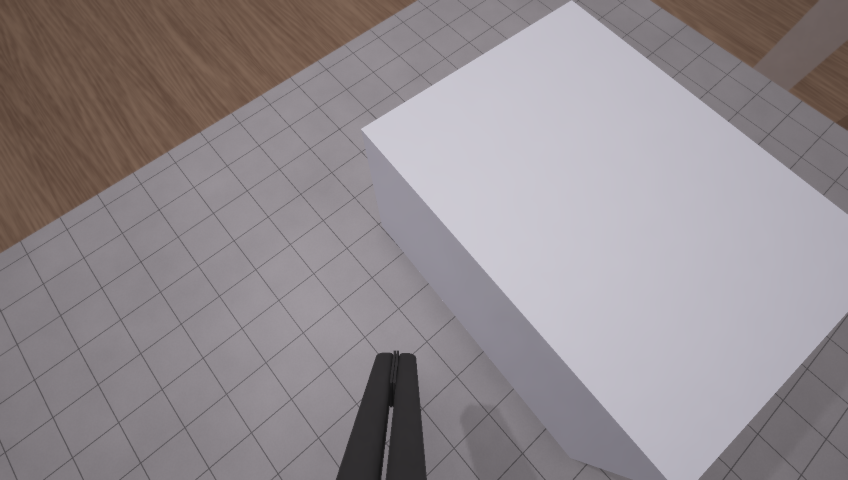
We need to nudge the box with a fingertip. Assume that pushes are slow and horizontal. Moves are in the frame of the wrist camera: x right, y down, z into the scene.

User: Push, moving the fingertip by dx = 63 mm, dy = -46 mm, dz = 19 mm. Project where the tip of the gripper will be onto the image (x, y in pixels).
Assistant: [545, 242]

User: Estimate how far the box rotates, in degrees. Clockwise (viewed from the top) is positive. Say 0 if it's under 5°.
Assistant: 0
